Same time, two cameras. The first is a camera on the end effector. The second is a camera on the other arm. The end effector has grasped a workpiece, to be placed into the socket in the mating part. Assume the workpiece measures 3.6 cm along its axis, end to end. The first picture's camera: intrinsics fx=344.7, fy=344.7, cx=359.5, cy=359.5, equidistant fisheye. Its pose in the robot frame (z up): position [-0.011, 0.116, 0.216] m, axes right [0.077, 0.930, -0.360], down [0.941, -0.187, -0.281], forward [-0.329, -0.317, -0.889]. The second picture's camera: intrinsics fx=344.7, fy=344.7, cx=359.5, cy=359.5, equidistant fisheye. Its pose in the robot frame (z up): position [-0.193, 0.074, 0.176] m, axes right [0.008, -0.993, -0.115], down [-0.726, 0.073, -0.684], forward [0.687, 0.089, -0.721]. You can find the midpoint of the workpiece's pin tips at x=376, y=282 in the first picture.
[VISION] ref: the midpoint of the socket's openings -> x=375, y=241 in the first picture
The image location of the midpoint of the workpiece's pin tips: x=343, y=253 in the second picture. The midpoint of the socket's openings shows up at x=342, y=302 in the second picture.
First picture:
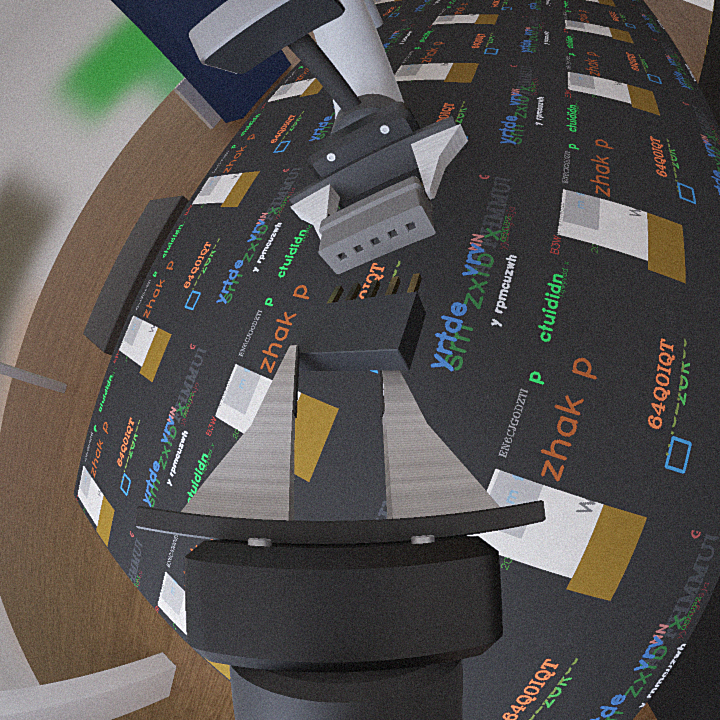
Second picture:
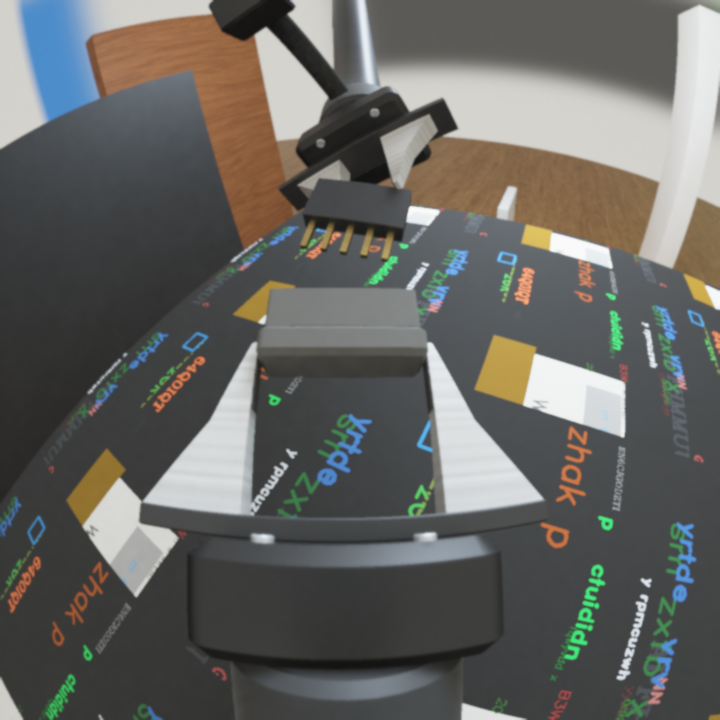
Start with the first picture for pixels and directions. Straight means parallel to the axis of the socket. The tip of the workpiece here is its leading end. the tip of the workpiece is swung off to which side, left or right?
right
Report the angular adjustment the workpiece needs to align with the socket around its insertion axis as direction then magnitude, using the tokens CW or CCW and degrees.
CCW 3.7
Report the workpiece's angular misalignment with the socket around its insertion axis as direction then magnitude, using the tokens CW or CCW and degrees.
CW 3.7
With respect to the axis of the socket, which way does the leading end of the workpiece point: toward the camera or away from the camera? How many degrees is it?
1.6° away
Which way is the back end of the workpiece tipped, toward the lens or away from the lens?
Toward the lens
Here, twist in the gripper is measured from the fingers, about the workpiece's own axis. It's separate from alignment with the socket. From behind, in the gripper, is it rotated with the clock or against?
against
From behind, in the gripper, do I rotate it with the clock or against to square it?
with
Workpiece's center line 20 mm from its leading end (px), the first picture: x=358, y=322
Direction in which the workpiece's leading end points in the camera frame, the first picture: [0.32, -0.78, 0.54]
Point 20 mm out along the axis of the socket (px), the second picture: x=342, y=260
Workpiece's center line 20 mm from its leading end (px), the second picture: x=355, y=215
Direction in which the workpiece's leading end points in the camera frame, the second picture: [-0.23, 0.92, -0.32]
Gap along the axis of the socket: 24.0 mm
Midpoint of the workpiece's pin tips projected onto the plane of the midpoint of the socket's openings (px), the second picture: x=342, y=302
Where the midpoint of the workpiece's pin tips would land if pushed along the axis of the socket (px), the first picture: x=375, y=242
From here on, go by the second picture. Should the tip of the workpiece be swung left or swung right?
It should be swung right.
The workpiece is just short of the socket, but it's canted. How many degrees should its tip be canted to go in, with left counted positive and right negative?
-14.4°
